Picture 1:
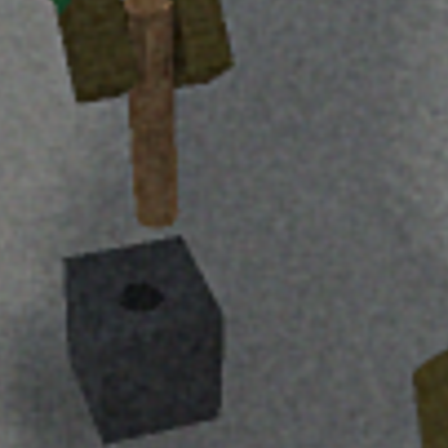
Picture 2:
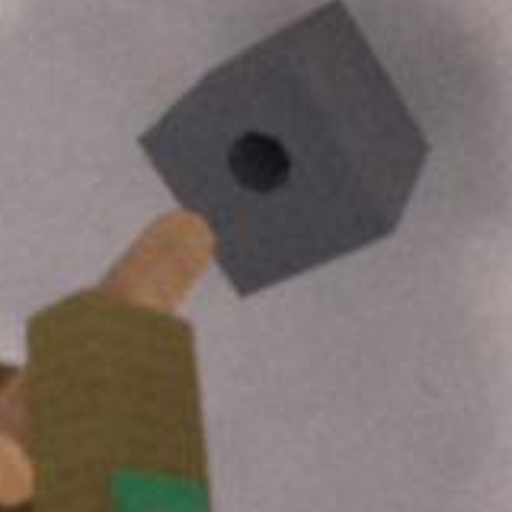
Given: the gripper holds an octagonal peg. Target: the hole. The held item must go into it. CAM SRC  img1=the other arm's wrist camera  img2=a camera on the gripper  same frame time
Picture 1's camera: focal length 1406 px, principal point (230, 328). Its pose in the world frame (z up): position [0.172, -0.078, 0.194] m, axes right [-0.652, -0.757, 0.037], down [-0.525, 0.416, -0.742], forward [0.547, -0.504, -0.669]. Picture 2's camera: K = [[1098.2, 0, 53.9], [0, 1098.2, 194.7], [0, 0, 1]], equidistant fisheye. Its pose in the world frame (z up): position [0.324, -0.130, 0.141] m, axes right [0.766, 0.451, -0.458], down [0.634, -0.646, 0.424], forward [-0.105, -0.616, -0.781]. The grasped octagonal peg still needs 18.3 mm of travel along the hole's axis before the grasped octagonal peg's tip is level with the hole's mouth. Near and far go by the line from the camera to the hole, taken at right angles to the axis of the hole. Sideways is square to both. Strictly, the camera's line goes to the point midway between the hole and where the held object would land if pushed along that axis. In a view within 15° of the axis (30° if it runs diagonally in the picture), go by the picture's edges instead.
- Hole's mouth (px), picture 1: (140, 297)
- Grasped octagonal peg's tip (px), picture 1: (157, 215)
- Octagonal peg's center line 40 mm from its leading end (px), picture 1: (146, 16)
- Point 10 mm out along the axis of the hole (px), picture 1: (139, 254)
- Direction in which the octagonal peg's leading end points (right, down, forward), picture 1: [0.00, 0.72, 0.70]
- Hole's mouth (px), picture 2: (259, 162)
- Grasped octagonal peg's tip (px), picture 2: (182, 239)
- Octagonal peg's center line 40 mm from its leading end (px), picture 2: (9, 449)
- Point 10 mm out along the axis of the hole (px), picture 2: (232, 198)
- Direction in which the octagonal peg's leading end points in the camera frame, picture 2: [0.44, -0.39, 0.81]
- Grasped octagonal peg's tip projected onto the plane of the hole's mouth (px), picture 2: (237, 170)
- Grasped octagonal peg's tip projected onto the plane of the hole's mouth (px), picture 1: (156, 295)
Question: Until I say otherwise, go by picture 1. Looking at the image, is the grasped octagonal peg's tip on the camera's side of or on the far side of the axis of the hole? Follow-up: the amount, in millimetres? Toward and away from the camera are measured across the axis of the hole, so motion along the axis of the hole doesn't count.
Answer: Far side, 1 mm
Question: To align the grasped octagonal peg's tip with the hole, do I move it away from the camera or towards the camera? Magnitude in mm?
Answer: Towards, 1 mm
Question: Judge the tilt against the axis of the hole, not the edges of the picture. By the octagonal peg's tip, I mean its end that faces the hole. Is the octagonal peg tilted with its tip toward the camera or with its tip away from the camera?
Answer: It's tilted 2° with its tip away from the camera.
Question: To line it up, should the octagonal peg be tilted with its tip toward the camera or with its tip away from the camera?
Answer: Tilt it 2° with its tip toward the camera.
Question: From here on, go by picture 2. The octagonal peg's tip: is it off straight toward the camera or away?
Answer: Away, by 3°.
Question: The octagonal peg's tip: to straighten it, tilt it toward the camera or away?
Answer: Toward, by 3°.
